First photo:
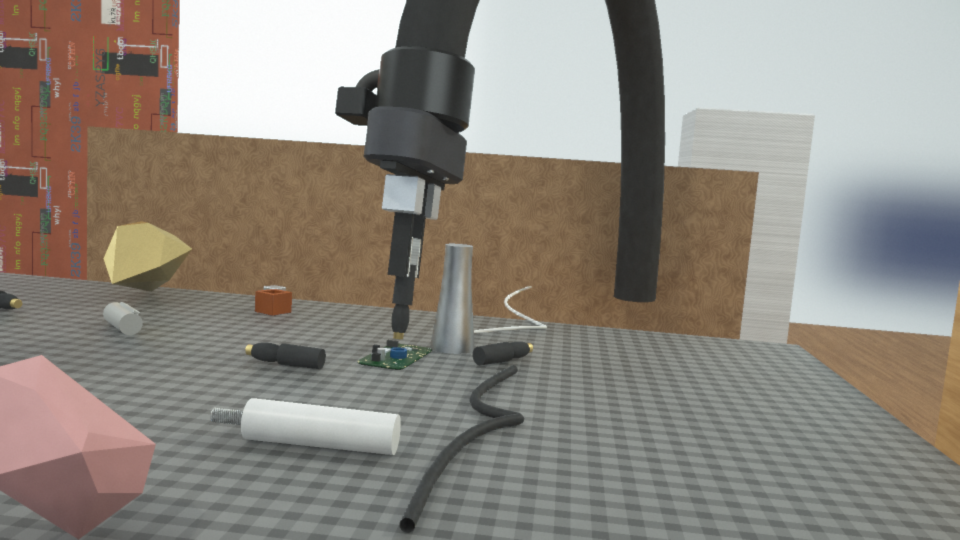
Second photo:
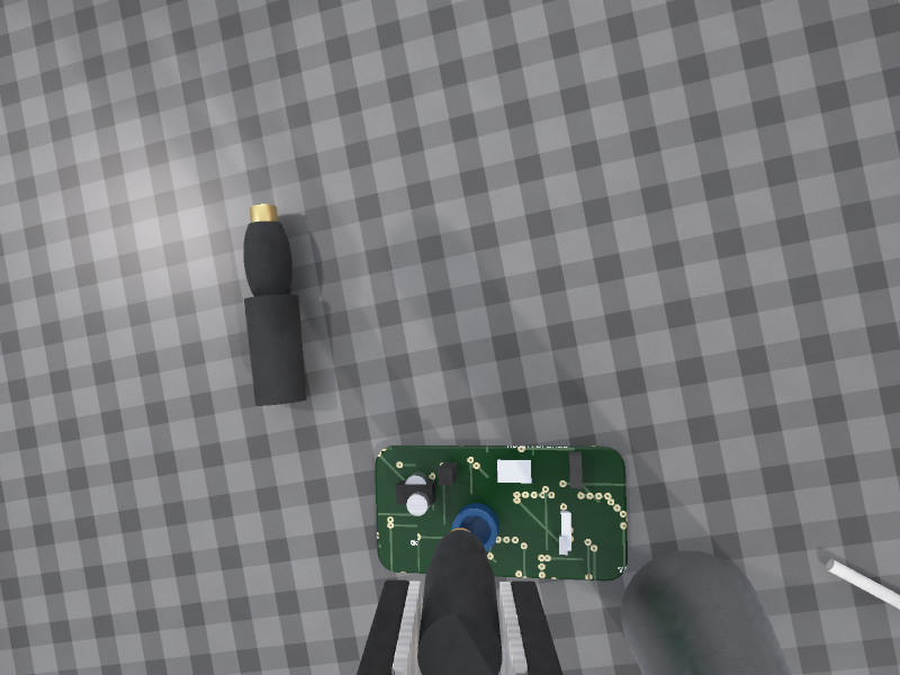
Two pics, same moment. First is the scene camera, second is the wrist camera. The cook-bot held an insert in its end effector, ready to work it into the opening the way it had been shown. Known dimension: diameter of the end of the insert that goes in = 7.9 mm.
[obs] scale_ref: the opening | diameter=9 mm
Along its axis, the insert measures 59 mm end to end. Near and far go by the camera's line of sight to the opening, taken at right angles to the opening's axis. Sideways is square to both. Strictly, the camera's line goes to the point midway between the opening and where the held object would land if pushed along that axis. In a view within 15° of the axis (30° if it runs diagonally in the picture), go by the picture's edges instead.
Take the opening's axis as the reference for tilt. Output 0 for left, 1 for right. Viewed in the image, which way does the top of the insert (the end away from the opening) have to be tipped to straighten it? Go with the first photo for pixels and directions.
0
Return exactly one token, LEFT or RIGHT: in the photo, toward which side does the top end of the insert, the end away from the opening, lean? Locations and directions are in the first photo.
RIGHT
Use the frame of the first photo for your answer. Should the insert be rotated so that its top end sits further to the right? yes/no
no
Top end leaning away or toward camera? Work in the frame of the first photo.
away
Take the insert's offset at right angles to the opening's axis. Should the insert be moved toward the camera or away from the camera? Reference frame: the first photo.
away from the camera
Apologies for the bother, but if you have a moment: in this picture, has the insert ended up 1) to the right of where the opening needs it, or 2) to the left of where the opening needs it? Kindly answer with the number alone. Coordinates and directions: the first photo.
2
